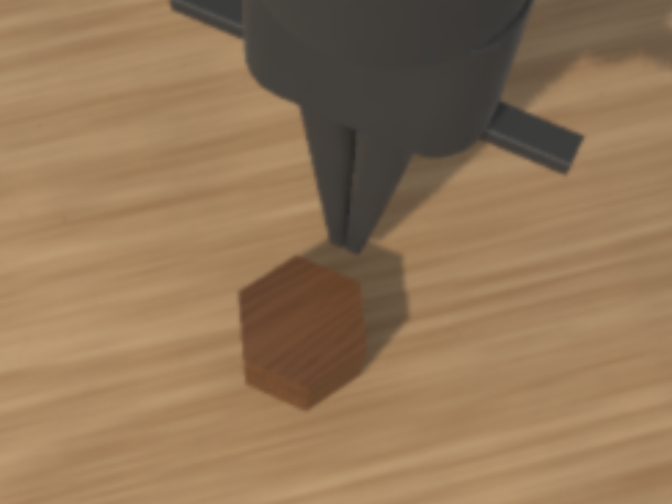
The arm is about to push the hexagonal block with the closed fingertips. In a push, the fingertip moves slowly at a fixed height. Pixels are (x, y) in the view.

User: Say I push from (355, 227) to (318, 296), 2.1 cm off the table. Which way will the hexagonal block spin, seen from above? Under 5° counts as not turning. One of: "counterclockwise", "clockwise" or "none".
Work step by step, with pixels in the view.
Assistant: In the view, it goes mostly down.
The center of mass is at (301, 334). Projected to the push's height, it's at (301, 326).
The push's line passes through the center of mass.
Pushing down, through the center of mass, slides it with almost no turn.
Answer: none
